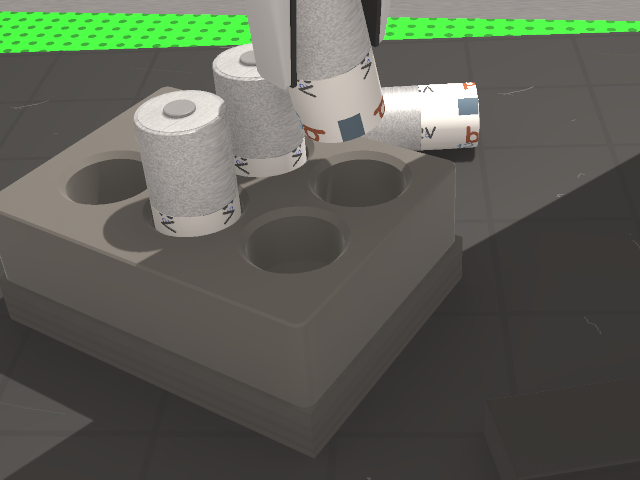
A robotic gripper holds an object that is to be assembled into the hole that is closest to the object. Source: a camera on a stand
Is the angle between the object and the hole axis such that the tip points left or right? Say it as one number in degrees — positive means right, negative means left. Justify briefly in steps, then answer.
Tip at x=342, y=115
30 mm back along its center line: x=319, y=30
If it were straight, that would be at x=336, y=19
The difference has a component of 17.9 px left
At about 3.62 px/mm, that's 17.9 / 3.62 = 4.9 mm
Its upper end leans asin(4.9 / 30) = 9° that way, so its tip points right
Answer: 9

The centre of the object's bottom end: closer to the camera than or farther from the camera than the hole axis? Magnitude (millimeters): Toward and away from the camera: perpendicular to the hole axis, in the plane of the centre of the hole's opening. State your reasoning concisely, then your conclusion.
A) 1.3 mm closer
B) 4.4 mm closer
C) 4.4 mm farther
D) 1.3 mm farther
Tip at x=342, y=115, hole at x=359, y=177
Gap along the axis ≈ 19.5 mm
Pushed straight in, it lands at x=345, y=170
Its miss has a component of 7.6 px farther from the camera
Scale that way ≈ 1.74 px/mm
Offset = 7.6 / 1.74 = 4.4 mm
Answer: C

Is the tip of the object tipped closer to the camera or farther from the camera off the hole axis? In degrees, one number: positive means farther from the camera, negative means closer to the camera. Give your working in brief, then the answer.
If it were straight, the object would be seen about 61° from end-on
It's seen about 53° from end-on
Its upper end leans 61 - 53 = 8° closer to the camera, so its tip points farther from the camera
Answer: 8

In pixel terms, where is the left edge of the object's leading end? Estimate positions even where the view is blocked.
x=299, y=123

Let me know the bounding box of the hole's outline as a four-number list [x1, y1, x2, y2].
[314, 153, 405, 203]
